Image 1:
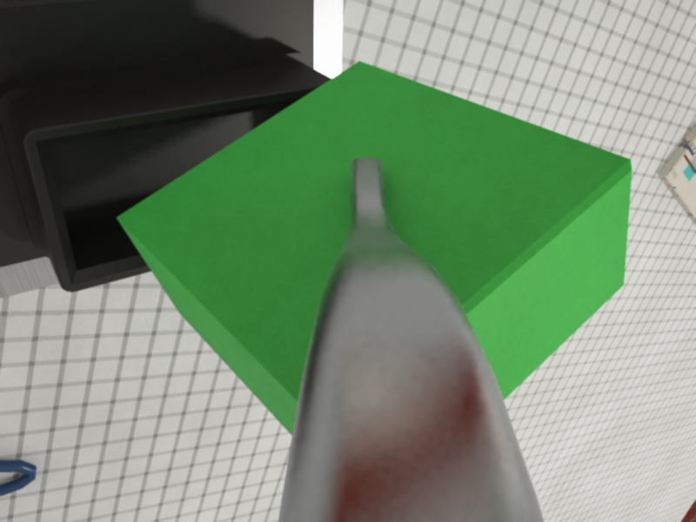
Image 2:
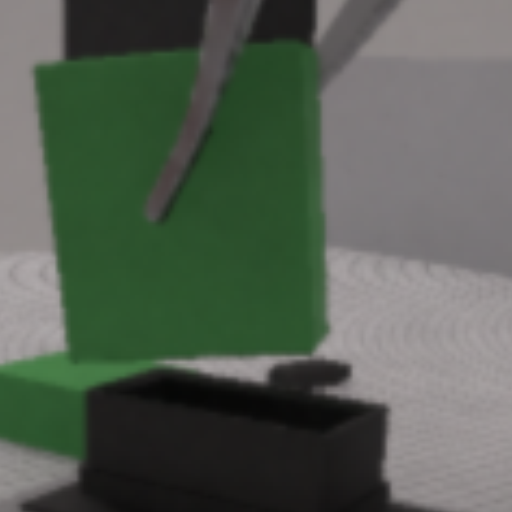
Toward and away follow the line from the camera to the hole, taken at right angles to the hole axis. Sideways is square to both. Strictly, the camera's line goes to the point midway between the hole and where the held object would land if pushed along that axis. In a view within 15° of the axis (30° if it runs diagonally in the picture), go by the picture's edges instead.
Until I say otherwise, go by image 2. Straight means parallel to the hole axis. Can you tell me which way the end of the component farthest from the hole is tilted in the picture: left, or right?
Left

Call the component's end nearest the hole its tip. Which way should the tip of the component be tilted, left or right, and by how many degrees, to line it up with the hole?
Left, 6 degrees

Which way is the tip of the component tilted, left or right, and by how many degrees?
Right, 6 degrees

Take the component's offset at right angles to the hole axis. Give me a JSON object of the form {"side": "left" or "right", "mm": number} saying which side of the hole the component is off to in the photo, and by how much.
{"side": "left", "mm": 8.8}

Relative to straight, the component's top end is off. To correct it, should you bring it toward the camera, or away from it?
toward

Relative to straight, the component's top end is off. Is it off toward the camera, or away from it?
away

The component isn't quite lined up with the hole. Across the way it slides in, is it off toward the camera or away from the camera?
away

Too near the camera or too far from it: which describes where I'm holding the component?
Too far from it.
